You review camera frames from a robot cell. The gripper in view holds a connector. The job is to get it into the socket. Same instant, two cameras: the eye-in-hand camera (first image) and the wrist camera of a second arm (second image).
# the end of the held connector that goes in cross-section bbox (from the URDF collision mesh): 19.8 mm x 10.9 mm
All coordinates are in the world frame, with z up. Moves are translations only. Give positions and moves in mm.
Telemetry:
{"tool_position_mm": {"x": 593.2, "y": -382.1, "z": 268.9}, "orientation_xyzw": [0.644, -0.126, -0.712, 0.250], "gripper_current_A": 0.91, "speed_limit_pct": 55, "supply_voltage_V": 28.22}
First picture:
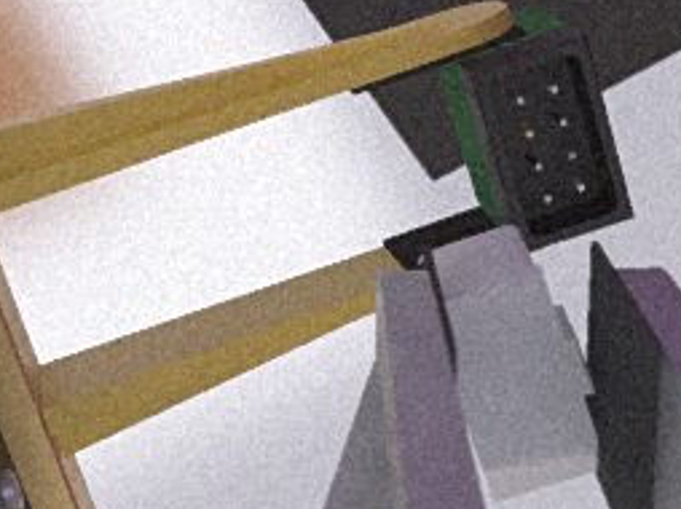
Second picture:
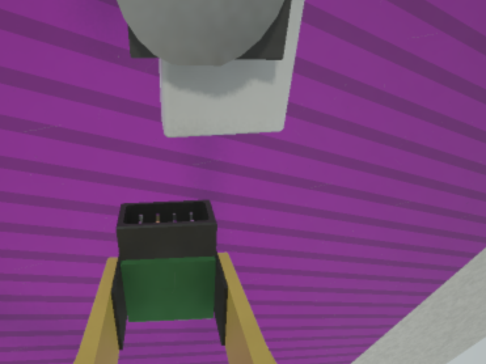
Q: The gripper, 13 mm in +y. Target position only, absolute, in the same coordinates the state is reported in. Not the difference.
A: {"x": 593.2, "y": -369.1, "z": 268.9}
